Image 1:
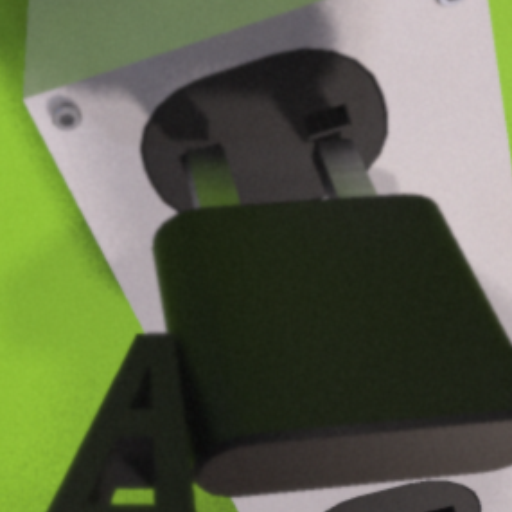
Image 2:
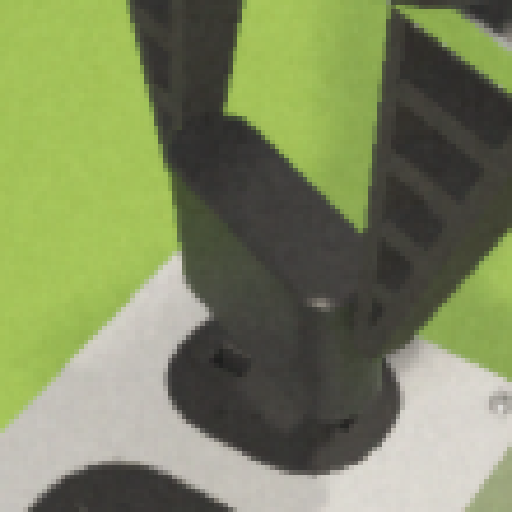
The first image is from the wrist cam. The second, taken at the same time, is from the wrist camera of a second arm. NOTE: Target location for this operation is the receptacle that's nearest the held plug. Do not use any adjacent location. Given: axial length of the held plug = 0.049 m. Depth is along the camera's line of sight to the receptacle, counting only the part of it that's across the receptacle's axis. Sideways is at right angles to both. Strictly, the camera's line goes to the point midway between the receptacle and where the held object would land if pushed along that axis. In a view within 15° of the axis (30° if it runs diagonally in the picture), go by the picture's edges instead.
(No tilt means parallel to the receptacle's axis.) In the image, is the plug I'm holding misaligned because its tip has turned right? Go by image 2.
Yes

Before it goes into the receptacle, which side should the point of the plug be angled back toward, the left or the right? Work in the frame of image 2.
It should be angled back toward the left.

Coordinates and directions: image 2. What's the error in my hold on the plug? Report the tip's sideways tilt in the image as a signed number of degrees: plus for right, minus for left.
4°

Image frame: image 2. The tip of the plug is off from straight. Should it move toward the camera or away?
toward

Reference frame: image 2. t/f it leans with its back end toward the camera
true

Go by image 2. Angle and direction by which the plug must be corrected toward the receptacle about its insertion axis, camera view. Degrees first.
21° counterclockwise
